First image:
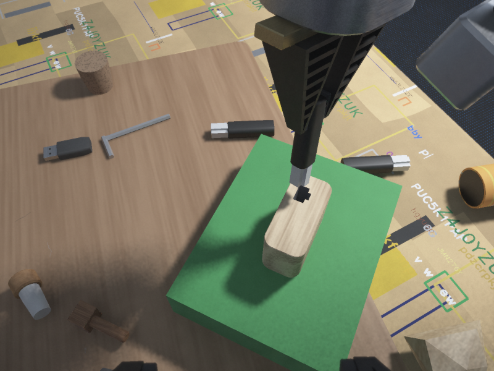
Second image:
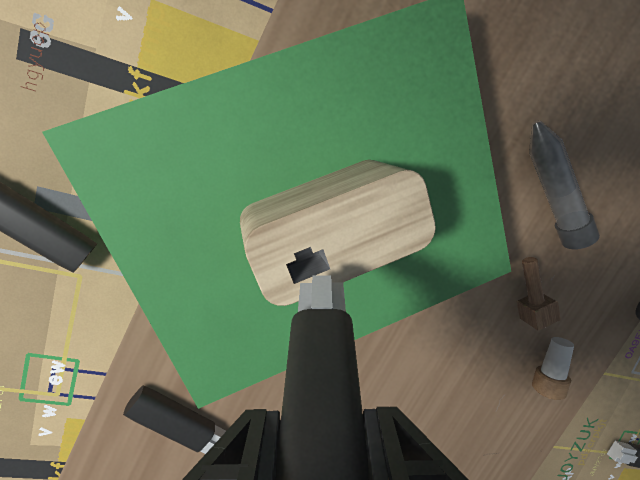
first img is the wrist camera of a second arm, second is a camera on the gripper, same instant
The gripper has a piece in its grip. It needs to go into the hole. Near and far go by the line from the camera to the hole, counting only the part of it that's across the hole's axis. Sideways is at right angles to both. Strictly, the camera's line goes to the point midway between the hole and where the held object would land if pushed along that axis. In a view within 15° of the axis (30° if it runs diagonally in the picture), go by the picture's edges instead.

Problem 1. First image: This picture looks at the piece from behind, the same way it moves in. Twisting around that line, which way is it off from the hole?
Clockwise.
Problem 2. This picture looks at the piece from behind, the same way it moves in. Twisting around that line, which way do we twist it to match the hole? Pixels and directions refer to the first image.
Counterclockwise.
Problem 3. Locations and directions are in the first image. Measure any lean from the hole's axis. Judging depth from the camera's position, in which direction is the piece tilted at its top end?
Away from the camera's position
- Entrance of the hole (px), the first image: (301, 193)
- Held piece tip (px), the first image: (299, 181)
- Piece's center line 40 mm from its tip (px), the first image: (308, 125)
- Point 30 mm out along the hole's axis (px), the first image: (307, 166)
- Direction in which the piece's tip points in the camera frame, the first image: [-0.05, 0.75, 0.65]
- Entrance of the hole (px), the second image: (308, 266)
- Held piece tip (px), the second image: (321, 292)
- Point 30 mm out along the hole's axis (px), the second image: (334, 311)
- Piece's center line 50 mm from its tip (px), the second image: (322, 463)
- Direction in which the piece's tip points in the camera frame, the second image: [0.00, -0.44, 0.90]
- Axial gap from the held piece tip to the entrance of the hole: 13 mm
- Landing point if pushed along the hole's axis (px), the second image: (312, 275)
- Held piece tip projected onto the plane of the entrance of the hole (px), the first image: (296, 192)
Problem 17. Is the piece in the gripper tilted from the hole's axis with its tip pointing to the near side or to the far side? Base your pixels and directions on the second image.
Near side
